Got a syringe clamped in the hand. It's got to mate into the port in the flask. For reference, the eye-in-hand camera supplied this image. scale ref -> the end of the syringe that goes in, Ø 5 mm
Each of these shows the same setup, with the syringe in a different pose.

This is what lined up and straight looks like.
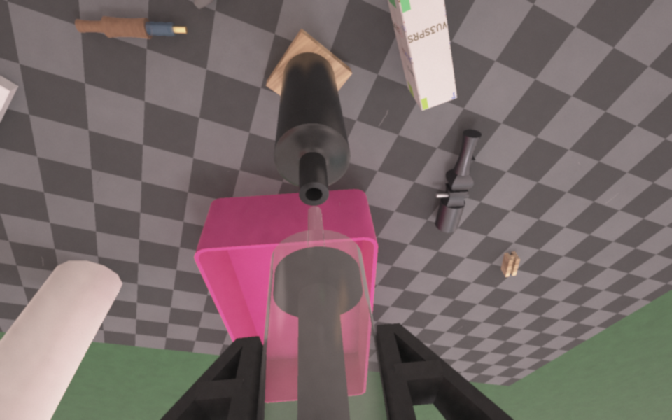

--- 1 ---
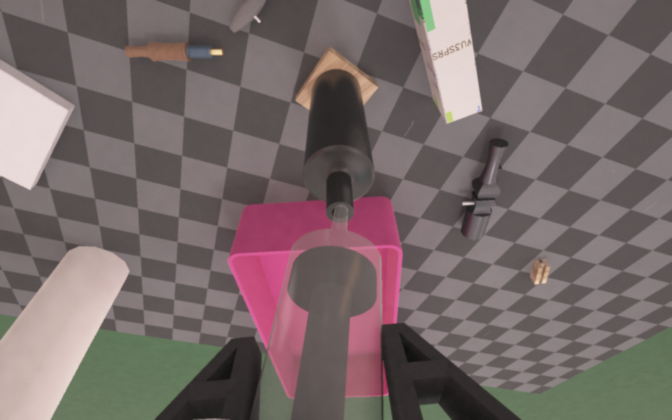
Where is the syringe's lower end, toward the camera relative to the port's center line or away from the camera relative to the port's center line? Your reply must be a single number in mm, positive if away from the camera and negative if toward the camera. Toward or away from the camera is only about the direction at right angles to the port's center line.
-10.7

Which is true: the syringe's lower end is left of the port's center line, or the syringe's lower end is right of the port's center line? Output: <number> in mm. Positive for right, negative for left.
0.5

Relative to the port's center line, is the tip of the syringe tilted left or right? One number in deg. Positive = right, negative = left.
5.8

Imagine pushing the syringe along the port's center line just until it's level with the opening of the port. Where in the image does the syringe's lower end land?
(340, 188)

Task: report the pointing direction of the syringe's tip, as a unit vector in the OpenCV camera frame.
[0.10, -0.67, 0.74]

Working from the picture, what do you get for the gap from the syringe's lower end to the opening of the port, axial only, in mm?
10.2 mm

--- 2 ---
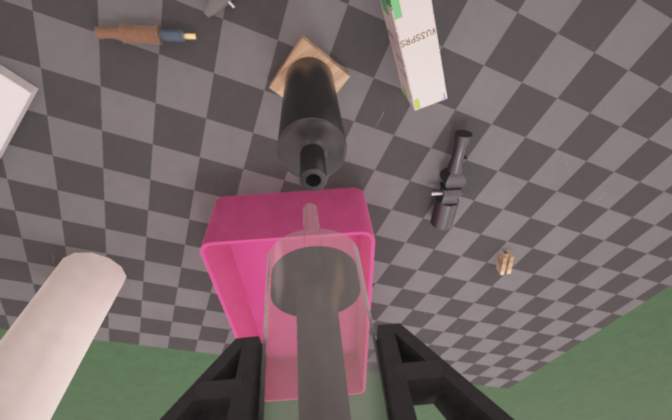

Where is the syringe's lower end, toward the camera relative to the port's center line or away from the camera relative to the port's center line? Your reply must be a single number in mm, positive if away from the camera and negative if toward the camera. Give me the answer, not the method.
-4.1

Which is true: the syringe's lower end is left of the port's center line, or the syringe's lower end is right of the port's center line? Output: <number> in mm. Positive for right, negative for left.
-1.4

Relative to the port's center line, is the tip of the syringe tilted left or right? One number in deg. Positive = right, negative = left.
-1.7

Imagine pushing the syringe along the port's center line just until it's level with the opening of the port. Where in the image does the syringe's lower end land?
(309, 170)

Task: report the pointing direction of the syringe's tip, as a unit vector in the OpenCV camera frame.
[-0.09, -0.68, 0.73]

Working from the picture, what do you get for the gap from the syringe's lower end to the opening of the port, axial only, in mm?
20.6 mm

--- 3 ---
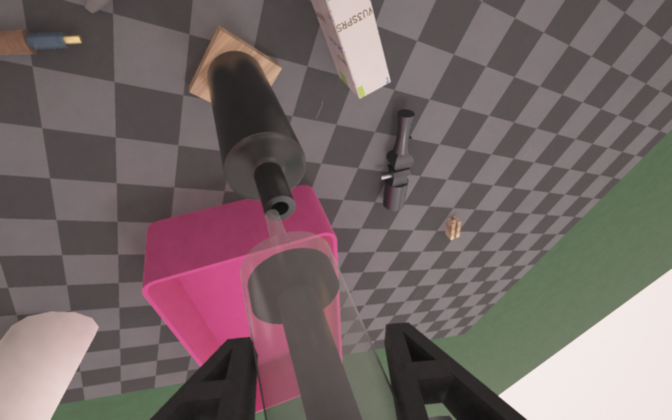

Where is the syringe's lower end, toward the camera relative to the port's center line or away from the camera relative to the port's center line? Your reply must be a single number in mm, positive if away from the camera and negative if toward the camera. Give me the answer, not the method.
0.2

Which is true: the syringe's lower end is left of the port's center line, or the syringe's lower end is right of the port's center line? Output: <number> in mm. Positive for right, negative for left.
-2.9

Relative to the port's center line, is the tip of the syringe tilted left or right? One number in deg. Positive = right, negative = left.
-0.1

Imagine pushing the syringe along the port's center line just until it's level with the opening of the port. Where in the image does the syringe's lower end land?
(270, 211)

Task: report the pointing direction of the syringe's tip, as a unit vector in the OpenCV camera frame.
[-0.32, -0.64, 0.70]

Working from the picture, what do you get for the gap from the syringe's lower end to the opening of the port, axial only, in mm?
1.2 mm

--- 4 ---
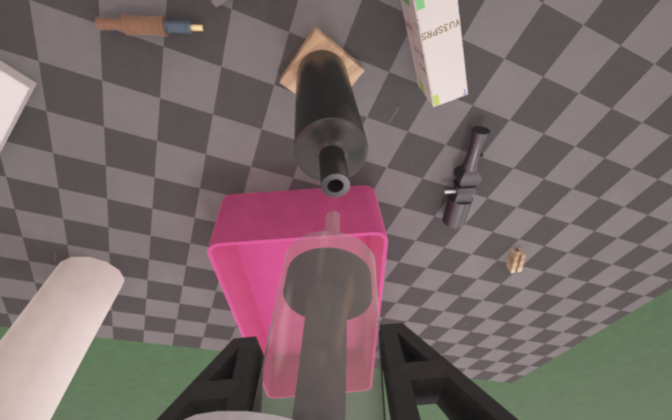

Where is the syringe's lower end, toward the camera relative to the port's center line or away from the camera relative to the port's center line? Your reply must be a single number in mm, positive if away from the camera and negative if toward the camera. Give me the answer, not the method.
1.7

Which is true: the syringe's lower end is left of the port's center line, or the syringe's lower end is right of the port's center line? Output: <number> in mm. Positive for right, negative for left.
-1.8

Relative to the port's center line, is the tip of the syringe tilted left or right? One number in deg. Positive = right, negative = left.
6.3

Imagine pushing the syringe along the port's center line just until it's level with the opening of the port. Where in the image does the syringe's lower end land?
(330, 190)

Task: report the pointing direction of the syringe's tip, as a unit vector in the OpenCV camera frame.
[0.05, -0.62, 0.78]

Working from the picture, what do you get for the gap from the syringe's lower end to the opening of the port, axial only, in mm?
12.8 mm

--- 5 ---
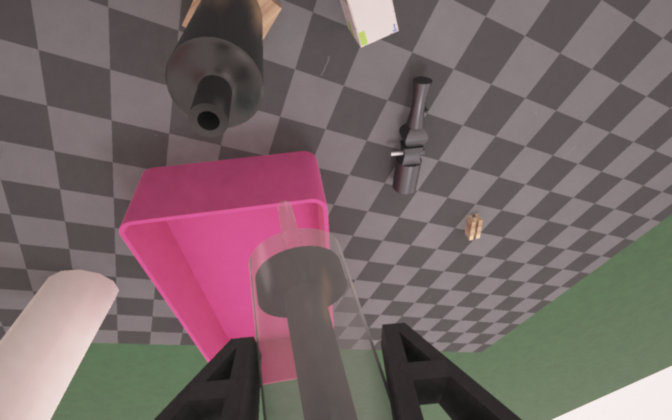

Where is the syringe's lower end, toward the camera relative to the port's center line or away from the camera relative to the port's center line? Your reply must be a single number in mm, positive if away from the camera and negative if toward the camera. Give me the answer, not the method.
20.7

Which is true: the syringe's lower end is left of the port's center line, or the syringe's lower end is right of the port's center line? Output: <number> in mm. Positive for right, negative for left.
21.5

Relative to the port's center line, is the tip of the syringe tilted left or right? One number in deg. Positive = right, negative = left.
-5.8

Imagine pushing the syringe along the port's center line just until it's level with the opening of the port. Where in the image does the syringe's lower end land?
(282, 186)

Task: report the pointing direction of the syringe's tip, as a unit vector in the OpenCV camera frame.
[-0.25, -0.69, 0.68]

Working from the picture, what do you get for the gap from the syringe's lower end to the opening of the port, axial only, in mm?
9.1 mm

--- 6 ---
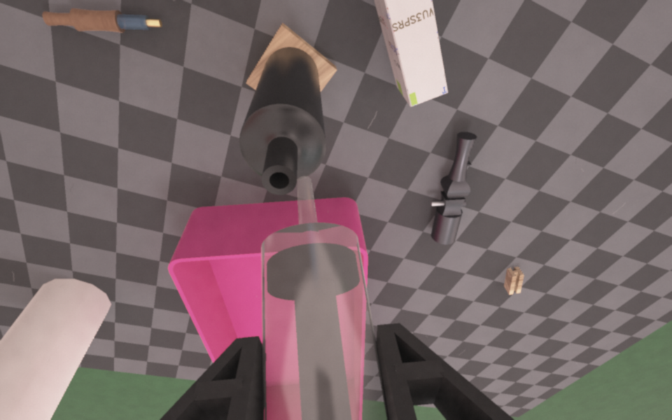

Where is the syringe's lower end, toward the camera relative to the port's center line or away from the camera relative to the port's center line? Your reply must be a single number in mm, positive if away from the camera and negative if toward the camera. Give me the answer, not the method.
-1.6

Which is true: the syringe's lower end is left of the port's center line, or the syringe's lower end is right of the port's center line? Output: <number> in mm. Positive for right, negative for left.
6.9

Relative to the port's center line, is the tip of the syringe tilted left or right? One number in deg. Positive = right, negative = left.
-6.1

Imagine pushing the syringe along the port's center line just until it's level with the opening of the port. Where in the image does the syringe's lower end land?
(304, 177)

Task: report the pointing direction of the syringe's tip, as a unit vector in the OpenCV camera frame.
[-0.12, -0.85, 0.51]

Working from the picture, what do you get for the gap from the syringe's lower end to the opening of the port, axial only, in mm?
1.6 mm

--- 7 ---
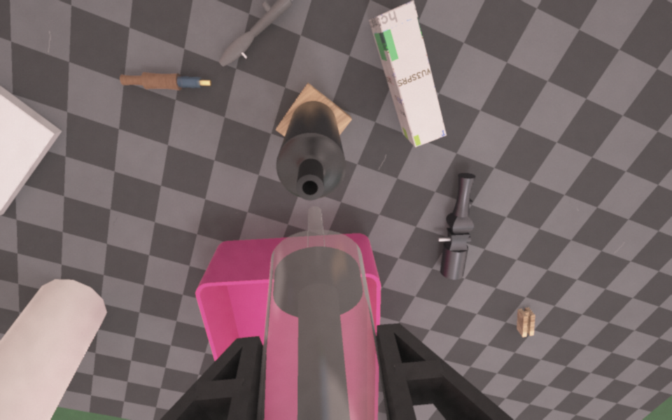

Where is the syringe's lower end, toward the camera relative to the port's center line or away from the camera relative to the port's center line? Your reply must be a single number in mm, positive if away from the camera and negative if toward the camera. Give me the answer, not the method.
0.3

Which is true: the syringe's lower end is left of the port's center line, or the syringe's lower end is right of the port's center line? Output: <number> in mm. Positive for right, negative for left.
1.8

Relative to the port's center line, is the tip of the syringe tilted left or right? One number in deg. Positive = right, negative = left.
-2.8

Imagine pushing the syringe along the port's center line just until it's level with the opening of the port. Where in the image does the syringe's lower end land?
(315, 188)

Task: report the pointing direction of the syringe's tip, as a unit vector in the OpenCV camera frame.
[-0.07, -0.66, 0.75]

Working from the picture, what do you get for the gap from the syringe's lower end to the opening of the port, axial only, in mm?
17.4 mm
